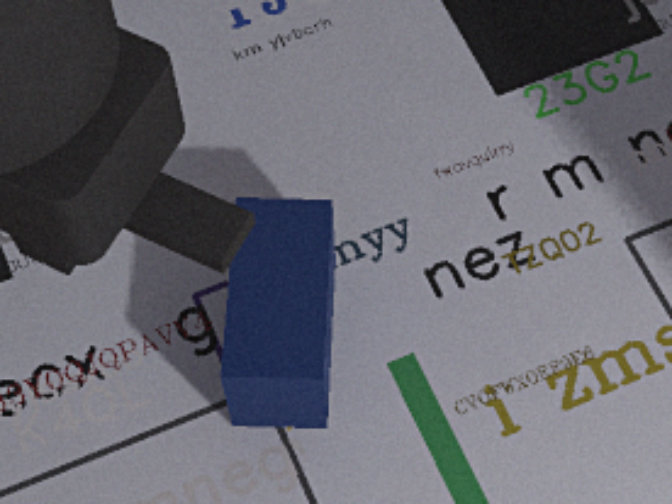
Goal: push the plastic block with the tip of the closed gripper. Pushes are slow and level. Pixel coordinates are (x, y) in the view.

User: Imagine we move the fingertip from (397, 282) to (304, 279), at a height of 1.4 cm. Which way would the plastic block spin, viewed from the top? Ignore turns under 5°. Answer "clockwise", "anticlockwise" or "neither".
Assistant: anticlockwise

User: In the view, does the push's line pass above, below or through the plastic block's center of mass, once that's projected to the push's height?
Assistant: Above it

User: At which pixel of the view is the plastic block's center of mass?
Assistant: (282, 313)

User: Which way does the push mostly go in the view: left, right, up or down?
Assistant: left
